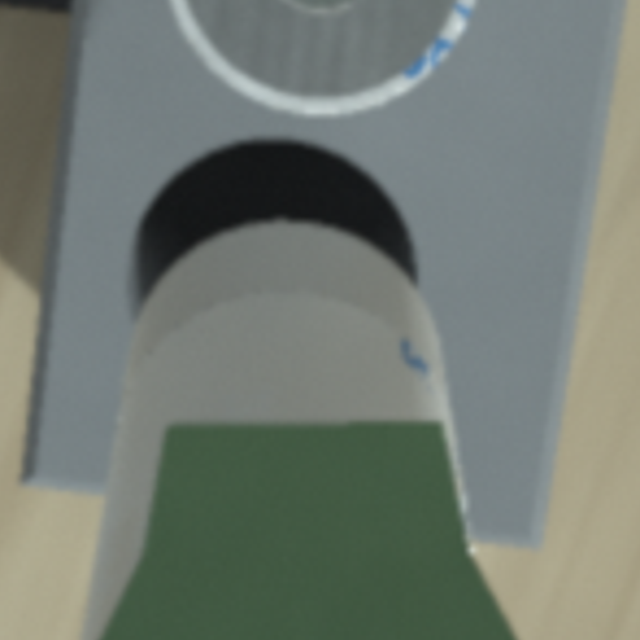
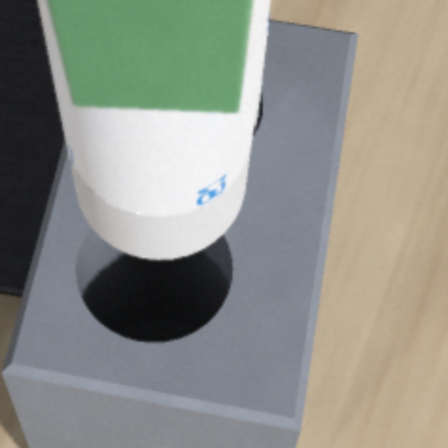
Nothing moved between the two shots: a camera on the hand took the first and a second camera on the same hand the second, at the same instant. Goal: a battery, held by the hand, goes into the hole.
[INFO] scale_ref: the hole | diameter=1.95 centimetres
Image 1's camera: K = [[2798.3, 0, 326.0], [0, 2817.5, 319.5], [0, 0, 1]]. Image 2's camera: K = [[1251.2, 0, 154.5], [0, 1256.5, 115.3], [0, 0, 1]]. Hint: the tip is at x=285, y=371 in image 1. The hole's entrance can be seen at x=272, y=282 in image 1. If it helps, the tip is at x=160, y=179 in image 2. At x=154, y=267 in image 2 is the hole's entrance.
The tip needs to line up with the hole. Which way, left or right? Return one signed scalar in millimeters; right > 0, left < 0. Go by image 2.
-1.0
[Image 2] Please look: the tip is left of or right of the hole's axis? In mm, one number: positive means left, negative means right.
-1.0
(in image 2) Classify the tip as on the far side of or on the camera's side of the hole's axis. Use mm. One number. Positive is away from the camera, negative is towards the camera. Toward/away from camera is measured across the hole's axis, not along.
-0.1
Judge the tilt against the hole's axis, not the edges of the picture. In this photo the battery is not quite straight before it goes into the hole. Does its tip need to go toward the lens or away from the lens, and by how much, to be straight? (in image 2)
Toward the lens, 4.9°
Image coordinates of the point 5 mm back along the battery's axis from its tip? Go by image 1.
x=285, y=400
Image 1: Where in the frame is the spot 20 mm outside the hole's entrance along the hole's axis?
x=269, y=354
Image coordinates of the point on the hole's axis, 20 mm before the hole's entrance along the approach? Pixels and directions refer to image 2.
x=151, y=195
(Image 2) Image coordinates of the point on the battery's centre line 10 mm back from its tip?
x=159, y=141
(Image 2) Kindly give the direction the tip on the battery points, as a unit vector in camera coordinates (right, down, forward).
[0.02, 0.42, 0.91]
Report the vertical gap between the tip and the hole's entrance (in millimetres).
24.0
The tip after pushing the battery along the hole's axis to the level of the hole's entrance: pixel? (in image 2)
x=162, y=267
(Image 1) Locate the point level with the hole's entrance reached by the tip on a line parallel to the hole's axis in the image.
x=287, y=282
